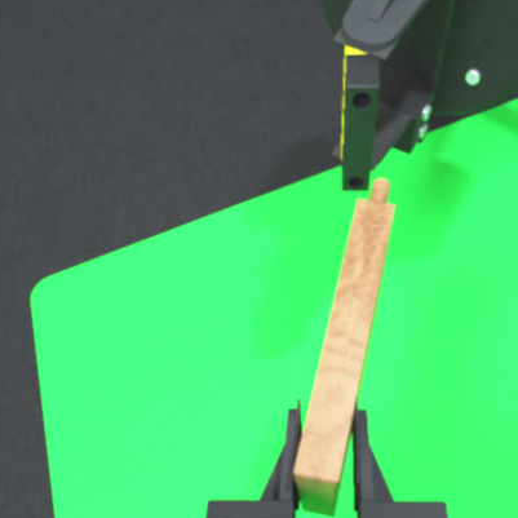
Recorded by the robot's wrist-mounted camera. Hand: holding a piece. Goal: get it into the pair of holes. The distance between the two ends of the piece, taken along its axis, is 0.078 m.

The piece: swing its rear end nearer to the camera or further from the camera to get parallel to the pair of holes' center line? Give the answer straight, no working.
further
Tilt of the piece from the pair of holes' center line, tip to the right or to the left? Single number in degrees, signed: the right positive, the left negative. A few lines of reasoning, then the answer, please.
Tip at (376, 223)
50 mm back along its center line: (340, 389)
If it were straight, that would be at (380, 394)
The difference has a component of 40.1 px to the left
At about 4.11 px/mm, that's 40.1 / 4.11 = 9.8 mm
Its rear end leans asin(9.8 / 50) = 11° that way, so its tip points to the right
=> 11
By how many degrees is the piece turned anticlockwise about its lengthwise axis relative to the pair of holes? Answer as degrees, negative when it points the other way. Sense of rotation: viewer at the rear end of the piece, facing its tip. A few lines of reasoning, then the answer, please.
Across its tip, its midline runs from (368, 221) to (384, 224)
Matched to the pair of holes, that would run from (368, 221) to (384, 224)
So it's rolled about 0°
=> 0
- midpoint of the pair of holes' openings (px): (358, 145)
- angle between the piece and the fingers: 17°
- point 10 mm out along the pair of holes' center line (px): (359, 172)
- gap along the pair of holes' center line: 27.2 mm
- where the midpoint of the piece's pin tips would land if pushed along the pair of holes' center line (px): (374, 144)
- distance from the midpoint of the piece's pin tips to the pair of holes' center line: 4.6 mm
